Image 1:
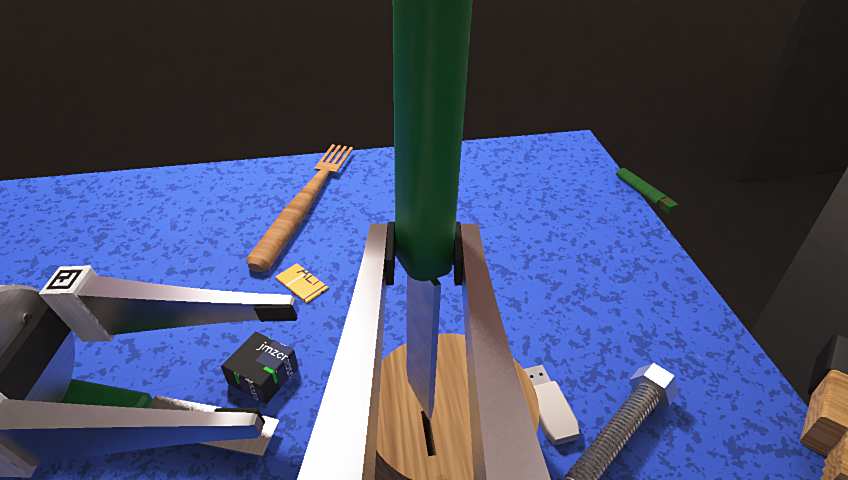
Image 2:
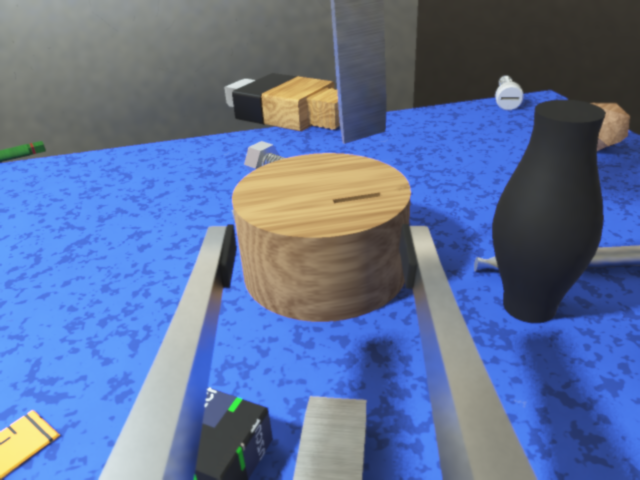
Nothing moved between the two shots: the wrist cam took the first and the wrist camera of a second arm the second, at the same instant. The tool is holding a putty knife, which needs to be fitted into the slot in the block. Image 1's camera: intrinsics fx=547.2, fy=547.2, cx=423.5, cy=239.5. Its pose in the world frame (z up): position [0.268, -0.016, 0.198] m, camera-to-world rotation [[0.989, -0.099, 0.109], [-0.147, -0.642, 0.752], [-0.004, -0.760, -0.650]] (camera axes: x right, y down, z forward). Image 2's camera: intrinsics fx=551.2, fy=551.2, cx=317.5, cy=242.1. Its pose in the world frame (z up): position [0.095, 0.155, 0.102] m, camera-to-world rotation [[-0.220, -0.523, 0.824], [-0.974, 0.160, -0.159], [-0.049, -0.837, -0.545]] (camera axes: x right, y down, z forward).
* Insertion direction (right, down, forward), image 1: [0.00, 0.76, 0.65]
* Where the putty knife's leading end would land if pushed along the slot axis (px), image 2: (364, 201)
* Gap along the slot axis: 27.3 mm
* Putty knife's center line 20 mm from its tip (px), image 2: (361, 84)
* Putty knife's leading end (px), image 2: (364, 137)
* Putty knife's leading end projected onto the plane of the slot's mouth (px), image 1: (419, 437)
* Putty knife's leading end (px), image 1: (419, 399)
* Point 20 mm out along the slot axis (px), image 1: (428, 404)
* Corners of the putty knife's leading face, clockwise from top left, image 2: (342, 143), (383, 130), (385, 131), (344, 144)
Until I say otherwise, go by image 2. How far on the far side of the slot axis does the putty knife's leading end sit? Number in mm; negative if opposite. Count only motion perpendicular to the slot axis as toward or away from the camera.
-3.0
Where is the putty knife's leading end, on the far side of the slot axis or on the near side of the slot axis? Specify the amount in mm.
3.0 mm to the near side
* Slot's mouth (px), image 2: (357, 197)
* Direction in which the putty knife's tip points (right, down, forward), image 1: [-0.02, 0.79, 0.62]
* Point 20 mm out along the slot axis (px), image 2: (356, 152)
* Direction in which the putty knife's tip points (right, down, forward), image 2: [0.09, 0.85, 0.52]
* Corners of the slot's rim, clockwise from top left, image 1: (420, 411), (428, 409), (436, 455), (428, 456)
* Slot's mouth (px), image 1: (428, 432)
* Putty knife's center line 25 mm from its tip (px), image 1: (420, 355)
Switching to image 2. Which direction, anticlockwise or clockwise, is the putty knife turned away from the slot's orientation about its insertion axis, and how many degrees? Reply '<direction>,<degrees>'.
anticlockwise,17
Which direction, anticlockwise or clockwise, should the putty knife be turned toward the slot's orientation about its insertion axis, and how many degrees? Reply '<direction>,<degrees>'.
clockwise,17
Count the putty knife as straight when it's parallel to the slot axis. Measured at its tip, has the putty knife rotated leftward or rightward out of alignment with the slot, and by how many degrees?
Rightward, 3°
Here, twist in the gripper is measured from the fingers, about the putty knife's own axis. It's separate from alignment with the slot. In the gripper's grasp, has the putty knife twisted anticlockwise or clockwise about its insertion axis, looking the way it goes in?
Anticlockwise
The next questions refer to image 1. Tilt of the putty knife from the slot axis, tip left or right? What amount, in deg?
2° left
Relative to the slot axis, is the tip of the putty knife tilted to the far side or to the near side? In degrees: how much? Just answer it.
2° to the near side
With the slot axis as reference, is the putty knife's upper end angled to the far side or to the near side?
Far side
